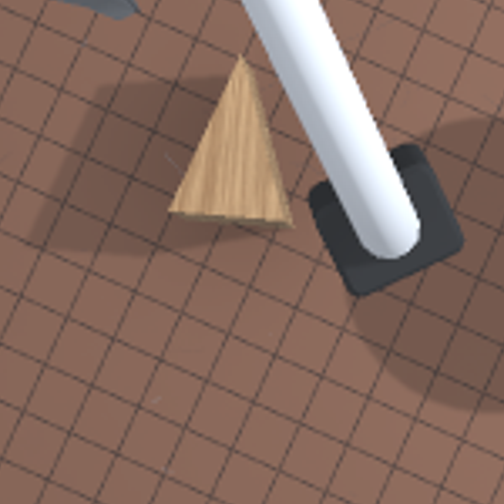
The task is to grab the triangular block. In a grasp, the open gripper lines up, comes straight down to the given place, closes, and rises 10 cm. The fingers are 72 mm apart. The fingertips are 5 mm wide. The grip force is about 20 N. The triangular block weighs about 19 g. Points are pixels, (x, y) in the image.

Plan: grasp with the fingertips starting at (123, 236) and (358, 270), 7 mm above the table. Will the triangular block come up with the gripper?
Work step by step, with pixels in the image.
Way in: clear.
Between the pads: nothing. They close 6 mm to the side of it.
Answer: No.
